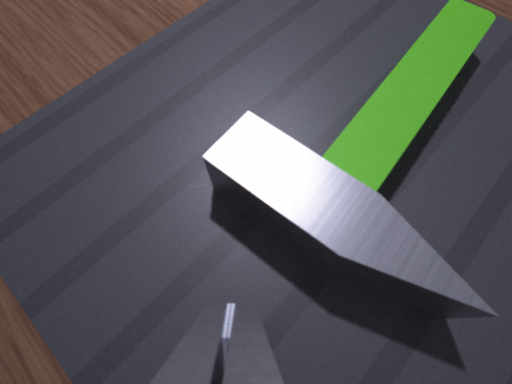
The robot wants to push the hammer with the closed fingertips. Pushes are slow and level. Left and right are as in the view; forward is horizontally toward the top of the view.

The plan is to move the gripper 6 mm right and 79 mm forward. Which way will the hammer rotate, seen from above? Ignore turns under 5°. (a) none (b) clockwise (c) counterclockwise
b
